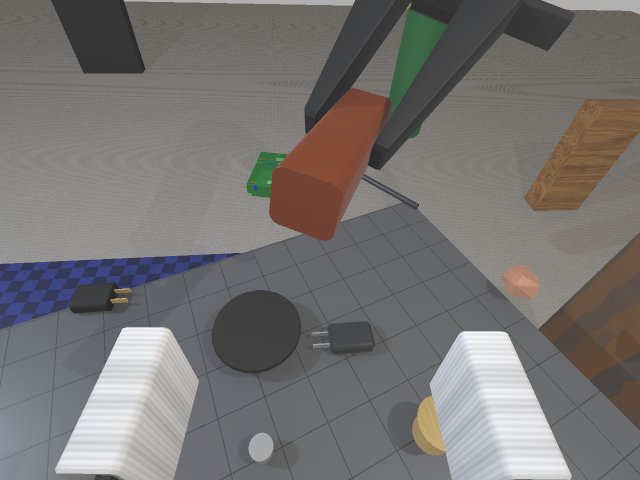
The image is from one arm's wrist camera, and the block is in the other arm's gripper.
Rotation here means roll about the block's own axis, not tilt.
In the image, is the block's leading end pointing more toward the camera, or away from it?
toward

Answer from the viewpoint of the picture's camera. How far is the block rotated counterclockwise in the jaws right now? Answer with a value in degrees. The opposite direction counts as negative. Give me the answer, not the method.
7

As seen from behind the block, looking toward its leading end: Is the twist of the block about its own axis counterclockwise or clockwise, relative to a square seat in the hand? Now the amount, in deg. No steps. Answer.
clockwise, 7°
